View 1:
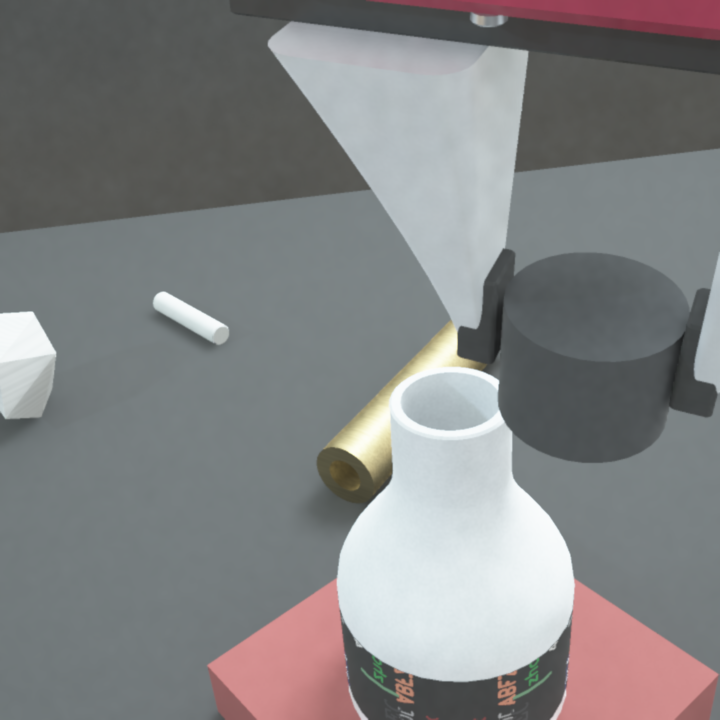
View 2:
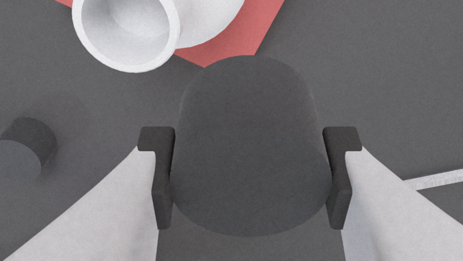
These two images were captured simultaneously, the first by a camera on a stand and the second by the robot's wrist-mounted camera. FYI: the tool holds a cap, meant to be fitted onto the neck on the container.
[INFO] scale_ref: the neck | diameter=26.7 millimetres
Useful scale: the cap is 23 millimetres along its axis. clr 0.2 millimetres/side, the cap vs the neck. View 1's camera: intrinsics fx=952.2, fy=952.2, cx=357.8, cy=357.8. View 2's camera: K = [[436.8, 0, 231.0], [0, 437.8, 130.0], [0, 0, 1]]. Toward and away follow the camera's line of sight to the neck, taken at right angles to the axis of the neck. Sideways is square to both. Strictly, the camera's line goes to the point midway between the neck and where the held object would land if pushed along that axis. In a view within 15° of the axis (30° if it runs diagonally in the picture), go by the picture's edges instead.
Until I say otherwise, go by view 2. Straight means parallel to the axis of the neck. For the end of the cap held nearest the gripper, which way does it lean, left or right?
right

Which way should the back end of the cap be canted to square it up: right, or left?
It should be canted left.

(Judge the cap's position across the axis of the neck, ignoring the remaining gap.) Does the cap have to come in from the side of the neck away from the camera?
Yes

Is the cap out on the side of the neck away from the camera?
Yes

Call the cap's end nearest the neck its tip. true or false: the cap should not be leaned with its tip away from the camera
false

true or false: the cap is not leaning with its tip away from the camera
true

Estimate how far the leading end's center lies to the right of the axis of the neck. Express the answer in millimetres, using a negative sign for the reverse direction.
34

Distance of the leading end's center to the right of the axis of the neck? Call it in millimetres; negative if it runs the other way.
34
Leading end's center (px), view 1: [581, 403]
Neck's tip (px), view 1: [450, 400]
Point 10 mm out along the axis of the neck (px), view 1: [449, 361]
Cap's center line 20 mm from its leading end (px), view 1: [593, 318]
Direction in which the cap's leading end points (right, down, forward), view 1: [0.05, 0.76, 0.64]
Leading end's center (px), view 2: [247, 112]
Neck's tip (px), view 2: [125, 24]
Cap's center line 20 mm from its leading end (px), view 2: [249, 176]
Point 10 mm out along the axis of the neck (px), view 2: [113, 41]
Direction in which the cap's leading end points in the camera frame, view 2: [0.00, -0.66, 0.76]
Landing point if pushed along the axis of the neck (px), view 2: [249, 79]
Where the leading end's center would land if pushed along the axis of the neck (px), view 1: [576, 469]
